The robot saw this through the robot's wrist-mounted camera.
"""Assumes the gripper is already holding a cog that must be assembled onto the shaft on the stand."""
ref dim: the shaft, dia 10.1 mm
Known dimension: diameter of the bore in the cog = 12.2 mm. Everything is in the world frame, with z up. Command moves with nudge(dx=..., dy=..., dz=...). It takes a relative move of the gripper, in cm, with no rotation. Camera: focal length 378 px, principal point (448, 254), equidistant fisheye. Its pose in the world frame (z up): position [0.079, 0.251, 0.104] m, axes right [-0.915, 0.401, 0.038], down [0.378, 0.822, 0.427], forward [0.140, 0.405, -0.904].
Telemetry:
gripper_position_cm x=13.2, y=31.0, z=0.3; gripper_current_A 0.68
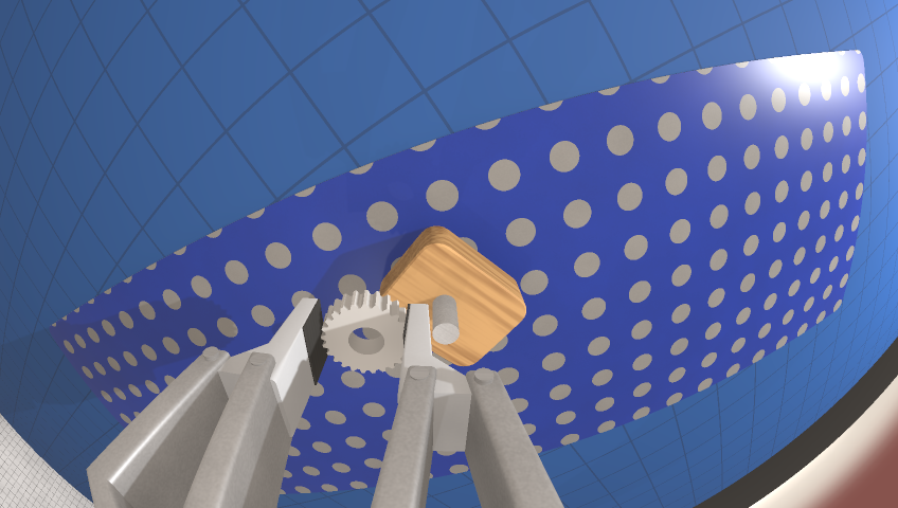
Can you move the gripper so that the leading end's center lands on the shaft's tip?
nudge(dx=-2.2, dy=1.9, dz=-0.7)
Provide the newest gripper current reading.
0.68 A
